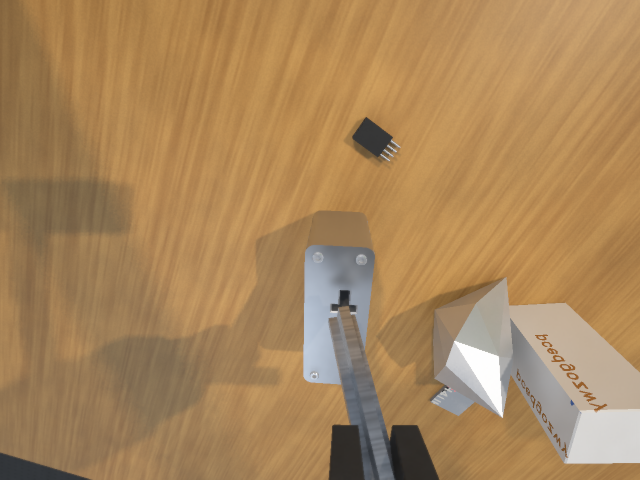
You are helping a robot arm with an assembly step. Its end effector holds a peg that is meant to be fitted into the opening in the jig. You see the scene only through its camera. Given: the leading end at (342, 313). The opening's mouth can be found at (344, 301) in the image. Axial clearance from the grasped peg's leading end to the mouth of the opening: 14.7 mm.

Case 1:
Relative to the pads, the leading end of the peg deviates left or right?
Left
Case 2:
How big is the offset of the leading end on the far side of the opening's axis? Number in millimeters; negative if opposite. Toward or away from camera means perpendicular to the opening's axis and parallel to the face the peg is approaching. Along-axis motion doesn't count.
-4.7
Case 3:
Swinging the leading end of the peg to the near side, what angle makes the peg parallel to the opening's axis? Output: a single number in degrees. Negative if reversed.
-25
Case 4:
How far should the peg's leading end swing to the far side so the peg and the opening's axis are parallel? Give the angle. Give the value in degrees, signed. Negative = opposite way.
25
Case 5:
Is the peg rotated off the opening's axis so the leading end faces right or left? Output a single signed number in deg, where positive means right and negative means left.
-12
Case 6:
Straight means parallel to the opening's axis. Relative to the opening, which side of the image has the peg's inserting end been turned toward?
Left
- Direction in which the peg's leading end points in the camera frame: [-0.17, -0.74, 0.65]
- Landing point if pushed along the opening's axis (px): (342, 292)
